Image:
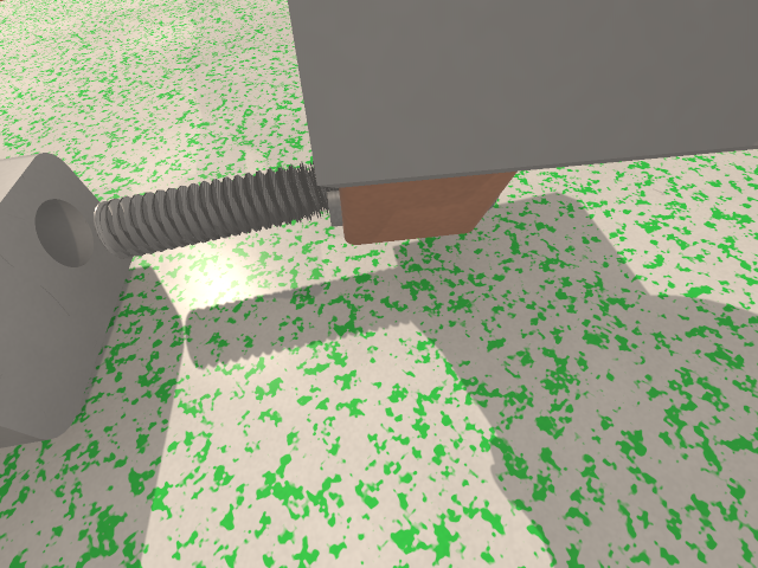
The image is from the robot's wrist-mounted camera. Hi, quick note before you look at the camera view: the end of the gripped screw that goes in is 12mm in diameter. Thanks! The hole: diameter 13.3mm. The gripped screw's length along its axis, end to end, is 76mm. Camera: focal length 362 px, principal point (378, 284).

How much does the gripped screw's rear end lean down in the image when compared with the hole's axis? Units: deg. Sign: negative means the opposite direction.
-2

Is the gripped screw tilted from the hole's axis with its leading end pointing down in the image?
Yes

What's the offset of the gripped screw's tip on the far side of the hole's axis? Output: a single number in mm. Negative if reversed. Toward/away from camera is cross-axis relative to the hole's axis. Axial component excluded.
1

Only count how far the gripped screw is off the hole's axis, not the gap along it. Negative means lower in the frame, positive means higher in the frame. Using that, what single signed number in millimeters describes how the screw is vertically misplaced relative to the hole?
-1 mm

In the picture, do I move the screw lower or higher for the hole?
Move it higher in the picture.

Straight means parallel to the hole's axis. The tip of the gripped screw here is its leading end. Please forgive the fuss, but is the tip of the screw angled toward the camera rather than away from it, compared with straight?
Yes

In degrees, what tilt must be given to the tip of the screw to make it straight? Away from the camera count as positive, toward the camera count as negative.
+2°
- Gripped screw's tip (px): (114, 230)
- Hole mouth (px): (67, 233)
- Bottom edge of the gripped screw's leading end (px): (125, 258)
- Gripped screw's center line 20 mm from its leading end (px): (215, 210)
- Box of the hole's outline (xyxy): [35, 198, 93, 267]
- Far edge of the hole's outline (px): (90, 230)
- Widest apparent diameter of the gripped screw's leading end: 62 px
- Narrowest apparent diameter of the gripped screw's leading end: 34 px
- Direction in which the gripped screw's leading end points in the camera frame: [-0.97, 0.22, -0.06]
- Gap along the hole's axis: 8 mm
